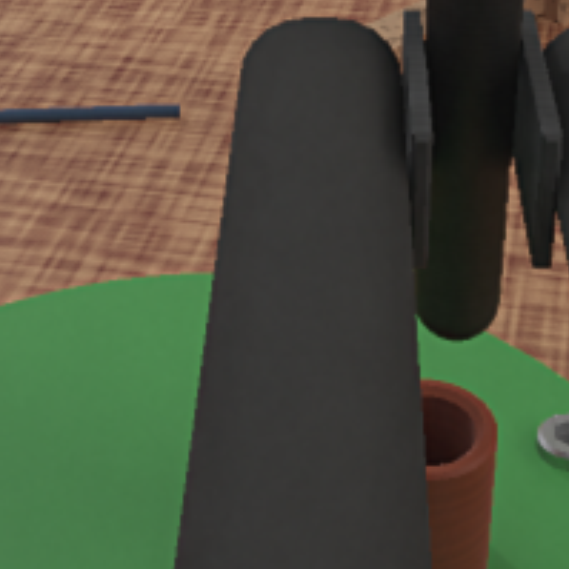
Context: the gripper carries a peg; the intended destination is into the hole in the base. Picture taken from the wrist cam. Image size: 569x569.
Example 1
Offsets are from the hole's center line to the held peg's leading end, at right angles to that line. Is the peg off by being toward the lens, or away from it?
Away from the lens, 4 mm.
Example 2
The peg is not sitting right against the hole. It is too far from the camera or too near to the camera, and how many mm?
Too far from the camera, by 4 mm.
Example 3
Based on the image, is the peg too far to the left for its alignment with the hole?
No
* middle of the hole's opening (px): (425, 424)
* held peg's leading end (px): (454, 330)
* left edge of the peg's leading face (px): (434, 329)
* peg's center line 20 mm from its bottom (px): (466, 140)
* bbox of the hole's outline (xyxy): [375, 390, 476, 460]
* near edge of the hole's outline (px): (423, 460)
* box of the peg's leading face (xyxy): [434, 318, 474, 343]
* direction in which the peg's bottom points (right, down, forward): [-0.02, 0.88, 0.47]
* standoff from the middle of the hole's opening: 0.007 m
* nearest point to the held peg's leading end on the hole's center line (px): (429, 361)
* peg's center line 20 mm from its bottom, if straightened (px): (465, 140)
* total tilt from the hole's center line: 0.1°
